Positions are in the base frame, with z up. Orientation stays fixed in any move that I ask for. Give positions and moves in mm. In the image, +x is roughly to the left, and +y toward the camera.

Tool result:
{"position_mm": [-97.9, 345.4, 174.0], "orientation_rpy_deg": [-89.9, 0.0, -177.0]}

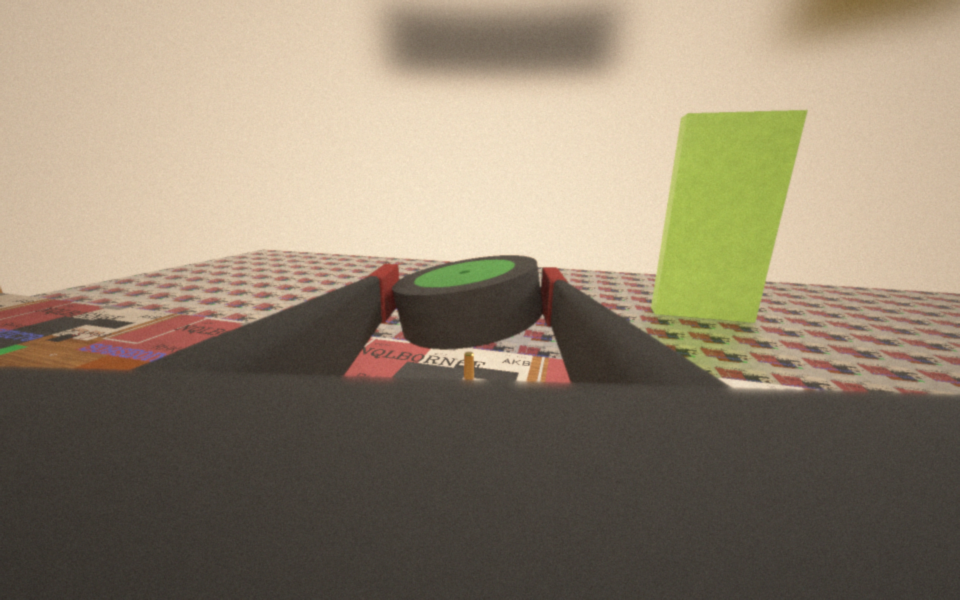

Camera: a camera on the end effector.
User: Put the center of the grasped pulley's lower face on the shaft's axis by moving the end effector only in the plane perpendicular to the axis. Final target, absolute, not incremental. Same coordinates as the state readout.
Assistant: [-96.4, 345.9, 174.0]
